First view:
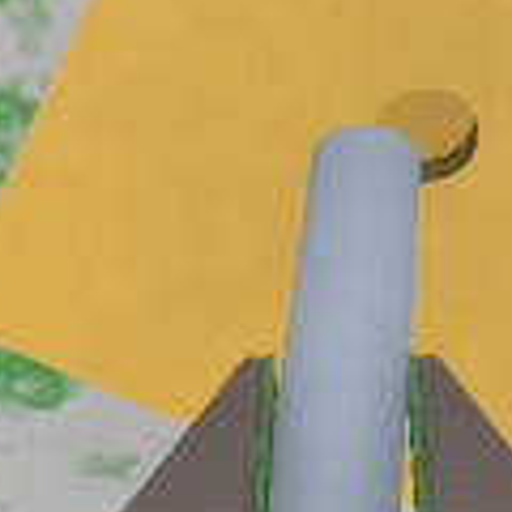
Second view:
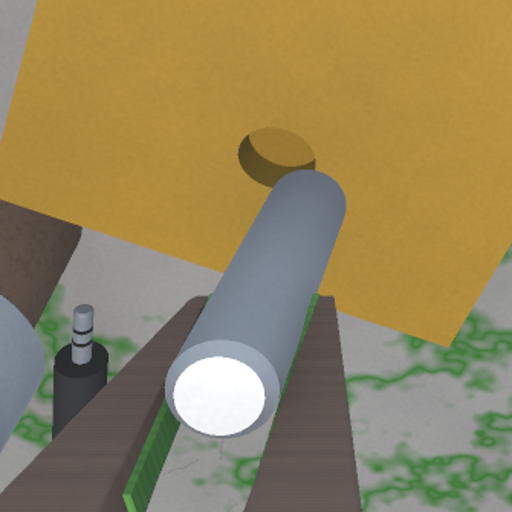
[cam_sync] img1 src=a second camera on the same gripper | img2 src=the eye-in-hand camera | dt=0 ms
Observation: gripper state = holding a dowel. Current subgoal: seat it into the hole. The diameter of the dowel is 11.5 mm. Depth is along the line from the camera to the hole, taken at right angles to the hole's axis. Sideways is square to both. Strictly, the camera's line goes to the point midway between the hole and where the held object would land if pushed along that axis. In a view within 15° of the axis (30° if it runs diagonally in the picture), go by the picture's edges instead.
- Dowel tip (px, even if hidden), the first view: [366, 154]
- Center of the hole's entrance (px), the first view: [425, 136]
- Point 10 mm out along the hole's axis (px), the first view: [430, 175]
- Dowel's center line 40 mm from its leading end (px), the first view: [336, 456]
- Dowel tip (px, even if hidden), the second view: [309, 202]
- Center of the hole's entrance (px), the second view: [277, 158]
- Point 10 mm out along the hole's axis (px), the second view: [259, 199]
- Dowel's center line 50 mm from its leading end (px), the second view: [226, 381]
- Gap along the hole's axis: 8.3 mm
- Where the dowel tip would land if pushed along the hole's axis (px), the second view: [321, 168]
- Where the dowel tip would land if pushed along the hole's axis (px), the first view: [365, 122]
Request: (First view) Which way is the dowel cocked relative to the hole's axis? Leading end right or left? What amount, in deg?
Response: Right, 5.8°
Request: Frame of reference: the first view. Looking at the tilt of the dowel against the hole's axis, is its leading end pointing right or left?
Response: Right
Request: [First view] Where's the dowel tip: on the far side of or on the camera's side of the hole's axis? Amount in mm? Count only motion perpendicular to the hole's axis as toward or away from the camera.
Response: Camera's side, 2.4 mm
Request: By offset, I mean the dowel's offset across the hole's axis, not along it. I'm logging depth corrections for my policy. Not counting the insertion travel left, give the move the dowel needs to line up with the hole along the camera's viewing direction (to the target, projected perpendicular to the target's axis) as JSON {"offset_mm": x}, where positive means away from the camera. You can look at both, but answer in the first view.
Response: {"offset_mm": 2.4}
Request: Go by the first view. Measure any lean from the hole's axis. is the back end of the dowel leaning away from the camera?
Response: yes
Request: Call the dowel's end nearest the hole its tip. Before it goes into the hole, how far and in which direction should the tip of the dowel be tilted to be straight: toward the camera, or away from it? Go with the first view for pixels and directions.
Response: 17.0° away from the camera
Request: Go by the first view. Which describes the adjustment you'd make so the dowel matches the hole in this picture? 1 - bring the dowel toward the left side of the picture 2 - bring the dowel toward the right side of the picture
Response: 2
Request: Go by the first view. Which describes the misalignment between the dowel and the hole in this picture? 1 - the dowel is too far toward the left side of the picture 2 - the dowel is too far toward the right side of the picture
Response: 1
